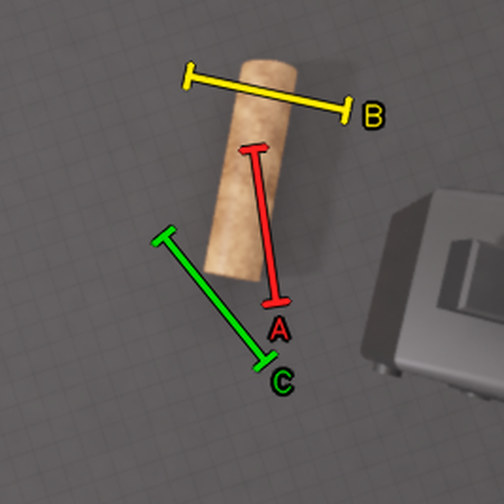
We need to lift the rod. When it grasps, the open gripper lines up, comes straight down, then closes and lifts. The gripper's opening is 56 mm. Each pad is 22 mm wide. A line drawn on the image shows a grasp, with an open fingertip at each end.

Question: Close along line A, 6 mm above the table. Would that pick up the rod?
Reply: No.
